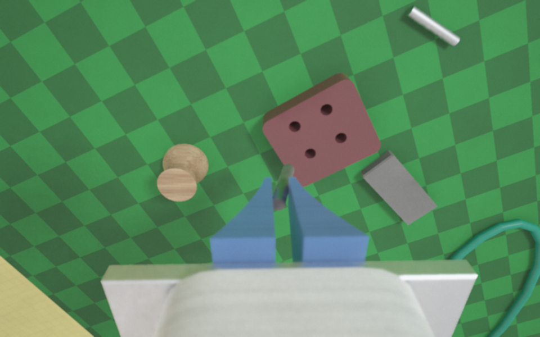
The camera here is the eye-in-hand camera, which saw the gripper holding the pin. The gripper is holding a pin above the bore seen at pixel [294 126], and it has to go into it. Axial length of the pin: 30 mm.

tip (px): (288,169)
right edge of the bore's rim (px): (300,125)
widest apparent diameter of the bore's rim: 12 px
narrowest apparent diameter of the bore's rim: 11 px
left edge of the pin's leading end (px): (282,169)
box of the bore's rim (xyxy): [289, 121, 300, 132]
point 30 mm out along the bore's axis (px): (300,151)
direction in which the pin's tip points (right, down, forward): [0.18, -0.44, 0.88]
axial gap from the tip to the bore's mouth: 34.9 mm
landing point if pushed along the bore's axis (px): (284,137)
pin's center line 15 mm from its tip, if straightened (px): (290,187)

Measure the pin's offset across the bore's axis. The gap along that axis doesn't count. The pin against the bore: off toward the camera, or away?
away

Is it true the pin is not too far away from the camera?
No

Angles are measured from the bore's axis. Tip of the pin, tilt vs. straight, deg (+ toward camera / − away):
-5°

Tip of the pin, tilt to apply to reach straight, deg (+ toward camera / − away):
5°

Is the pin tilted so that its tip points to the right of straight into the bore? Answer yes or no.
yes

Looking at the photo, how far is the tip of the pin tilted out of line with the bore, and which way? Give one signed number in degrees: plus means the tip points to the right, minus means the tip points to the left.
11°
